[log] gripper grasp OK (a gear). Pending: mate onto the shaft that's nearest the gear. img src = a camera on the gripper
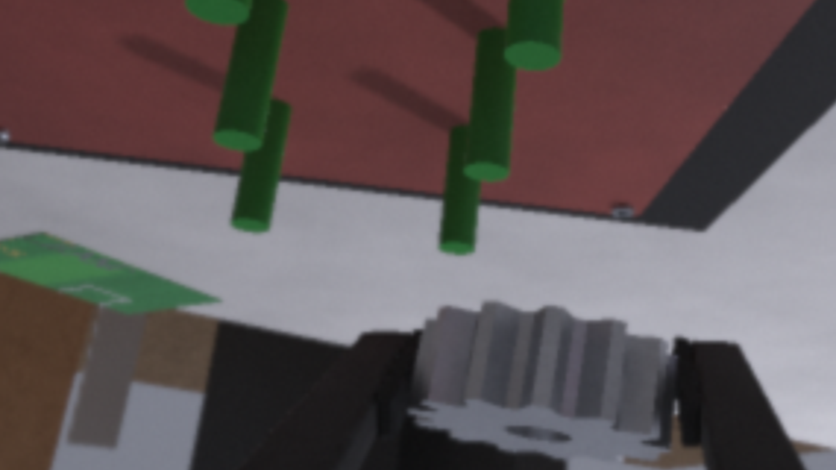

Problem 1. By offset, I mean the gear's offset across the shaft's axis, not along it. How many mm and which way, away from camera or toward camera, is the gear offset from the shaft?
2.3 mm away from the camera.

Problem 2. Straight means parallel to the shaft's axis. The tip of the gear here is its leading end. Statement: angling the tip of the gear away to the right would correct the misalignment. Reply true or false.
false

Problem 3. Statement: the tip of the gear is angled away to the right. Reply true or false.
true

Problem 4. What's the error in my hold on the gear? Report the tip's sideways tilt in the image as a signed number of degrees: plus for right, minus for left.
6.0°

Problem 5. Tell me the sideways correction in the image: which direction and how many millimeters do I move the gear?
Left, 4.4 mm
